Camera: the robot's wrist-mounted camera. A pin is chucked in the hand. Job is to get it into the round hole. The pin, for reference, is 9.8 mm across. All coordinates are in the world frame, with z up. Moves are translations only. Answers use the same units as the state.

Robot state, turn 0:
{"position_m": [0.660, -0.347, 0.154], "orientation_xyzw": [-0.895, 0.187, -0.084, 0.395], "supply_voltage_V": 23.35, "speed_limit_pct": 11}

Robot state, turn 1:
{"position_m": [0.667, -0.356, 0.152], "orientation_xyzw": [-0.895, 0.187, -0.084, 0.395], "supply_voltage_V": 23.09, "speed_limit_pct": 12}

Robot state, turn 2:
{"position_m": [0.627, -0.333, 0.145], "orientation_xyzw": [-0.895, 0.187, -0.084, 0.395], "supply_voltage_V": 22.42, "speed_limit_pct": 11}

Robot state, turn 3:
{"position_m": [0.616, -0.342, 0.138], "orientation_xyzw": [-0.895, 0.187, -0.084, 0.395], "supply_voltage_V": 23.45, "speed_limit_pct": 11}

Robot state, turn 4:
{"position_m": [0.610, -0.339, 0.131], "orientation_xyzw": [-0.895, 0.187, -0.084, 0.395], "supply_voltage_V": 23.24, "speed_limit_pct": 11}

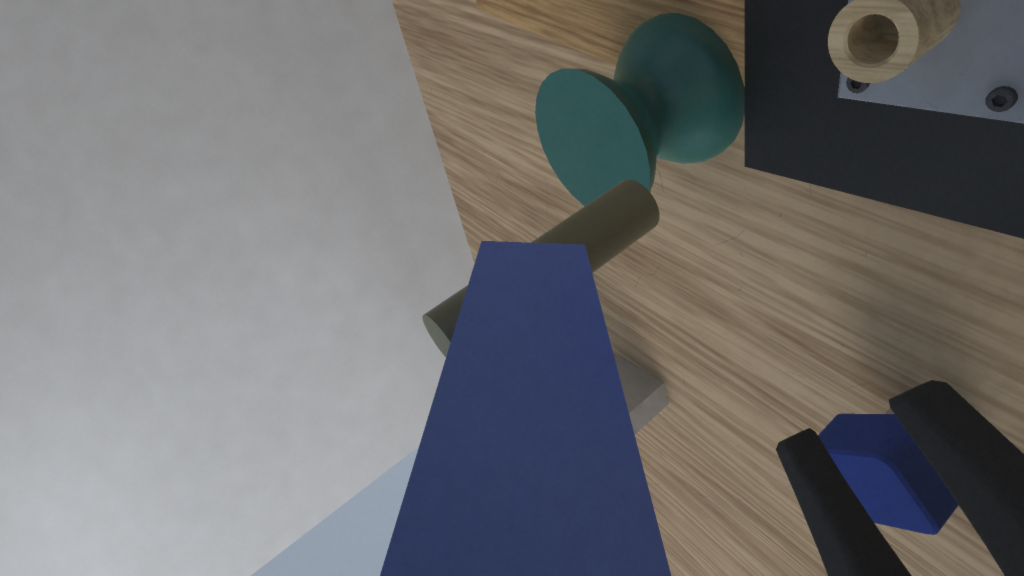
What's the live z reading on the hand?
0.131
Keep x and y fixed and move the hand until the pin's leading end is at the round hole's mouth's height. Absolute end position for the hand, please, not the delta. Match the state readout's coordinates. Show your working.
Now at [0.610, -0.339, 0.131]
Move by [0.000, 0.000, -0.073]
x: 0.610 + 0.000 = 0.610
y: -0.339 + 0.000 = -0.339
z: 0.131 - 0.073 = 0.058
Answer: [0.610, -0.339, 0.058]
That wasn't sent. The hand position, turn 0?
[0.660, -0.347, 0.154]
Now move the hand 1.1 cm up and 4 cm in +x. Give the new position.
[0.650, -0.339, 0.142]
